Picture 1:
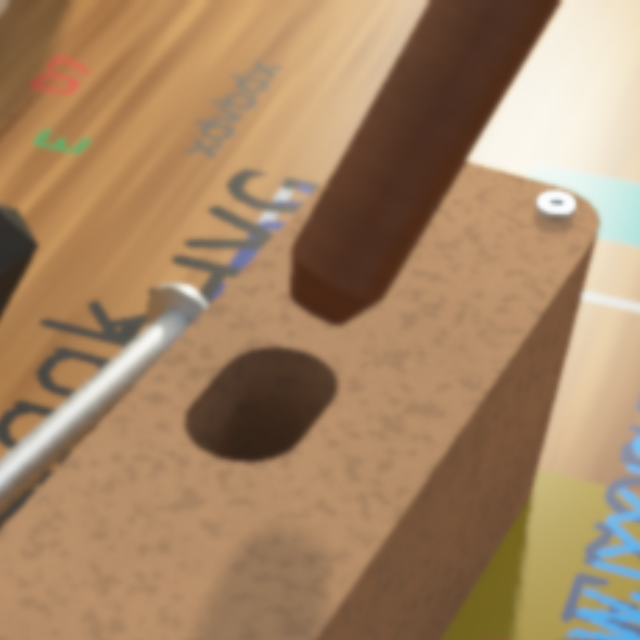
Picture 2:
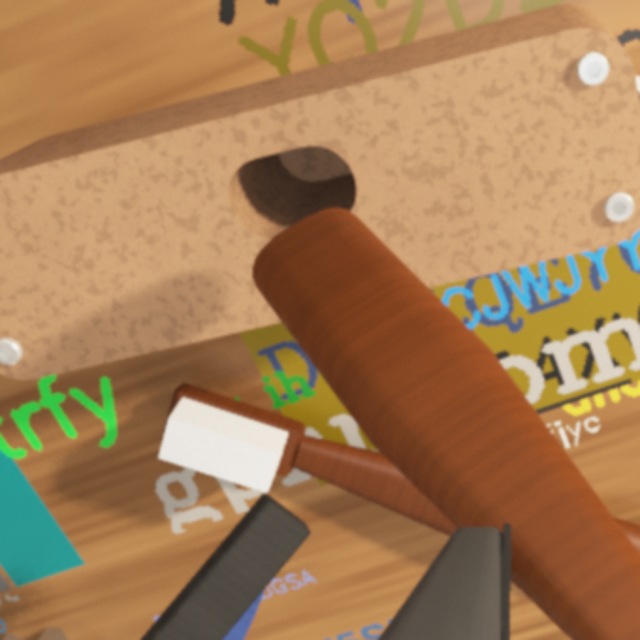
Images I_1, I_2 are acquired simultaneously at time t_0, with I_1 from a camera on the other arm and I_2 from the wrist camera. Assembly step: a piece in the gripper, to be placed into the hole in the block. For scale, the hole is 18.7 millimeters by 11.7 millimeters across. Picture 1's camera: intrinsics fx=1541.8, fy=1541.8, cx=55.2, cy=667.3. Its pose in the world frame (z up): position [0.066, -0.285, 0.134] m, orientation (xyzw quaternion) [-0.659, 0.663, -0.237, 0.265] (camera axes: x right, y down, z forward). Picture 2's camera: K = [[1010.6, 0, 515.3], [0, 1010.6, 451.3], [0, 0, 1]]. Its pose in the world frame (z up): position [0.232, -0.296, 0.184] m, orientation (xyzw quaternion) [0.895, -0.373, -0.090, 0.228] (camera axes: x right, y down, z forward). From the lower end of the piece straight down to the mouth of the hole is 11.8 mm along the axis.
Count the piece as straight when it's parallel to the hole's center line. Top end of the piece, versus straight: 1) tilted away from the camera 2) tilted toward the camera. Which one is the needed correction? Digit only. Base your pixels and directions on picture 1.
2
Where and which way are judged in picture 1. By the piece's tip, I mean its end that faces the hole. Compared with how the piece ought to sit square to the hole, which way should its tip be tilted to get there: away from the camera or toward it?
Away from the camera
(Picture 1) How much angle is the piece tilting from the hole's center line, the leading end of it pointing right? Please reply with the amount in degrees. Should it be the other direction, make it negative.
-24
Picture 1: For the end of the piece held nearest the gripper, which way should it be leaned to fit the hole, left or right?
left
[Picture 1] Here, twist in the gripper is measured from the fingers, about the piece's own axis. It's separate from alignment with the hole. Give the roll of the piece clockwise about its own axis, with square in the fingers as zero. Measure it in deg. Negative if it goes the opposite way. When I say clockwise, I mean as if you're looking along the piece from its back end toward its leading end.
-20
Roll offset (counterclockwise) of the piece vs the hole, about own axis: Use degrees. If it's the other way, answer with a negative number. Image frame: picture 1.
9
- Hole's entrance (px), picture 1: (261, 402)
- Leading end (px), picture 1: (320, 304)
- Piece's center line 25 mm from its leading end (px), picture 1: (473, 41)
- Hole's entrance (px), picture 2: (292, 193)
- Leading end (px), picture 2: (299, 243)
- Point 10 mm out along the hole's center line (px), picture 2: (278, 211)
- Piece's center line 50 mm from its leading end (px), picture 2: (470, 441)
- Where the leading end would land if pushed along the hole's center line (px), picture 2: (313, 219)
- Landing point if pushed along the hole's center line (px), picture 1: (309, 406)
